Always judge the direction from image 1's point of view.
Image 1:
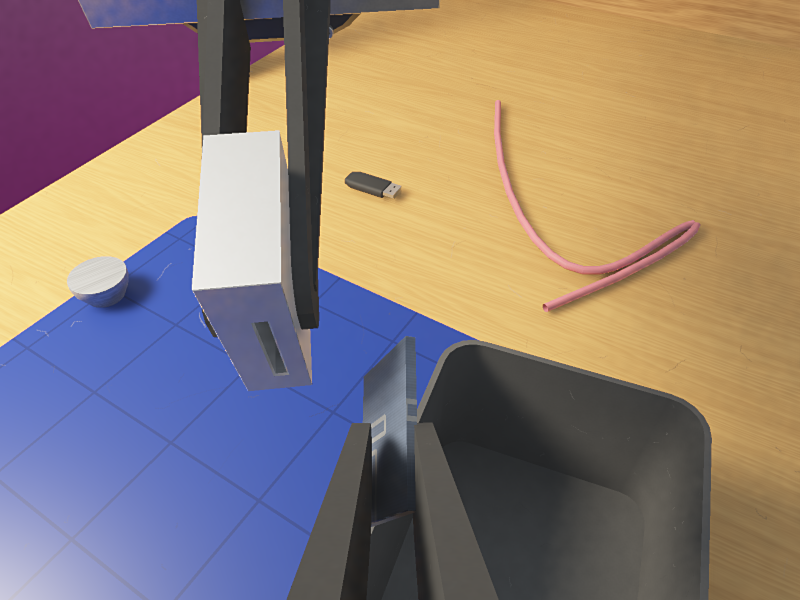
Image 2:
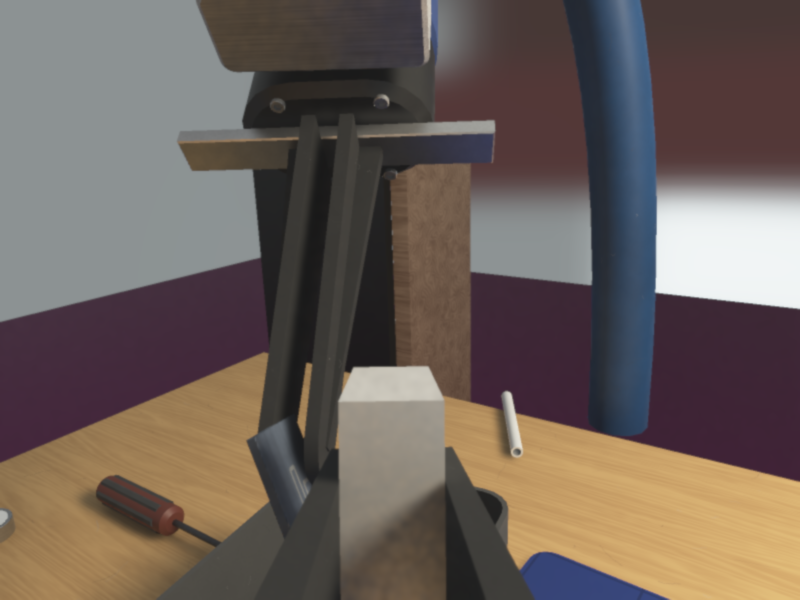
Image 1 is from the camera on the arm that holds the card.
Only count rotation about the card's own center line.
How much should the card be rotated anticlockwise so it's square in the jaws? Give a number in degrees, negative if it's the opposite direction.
22
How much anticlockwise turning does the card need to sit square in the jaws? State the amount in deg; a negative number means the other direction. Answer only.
22
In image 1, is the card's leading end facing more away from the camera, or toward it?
Away
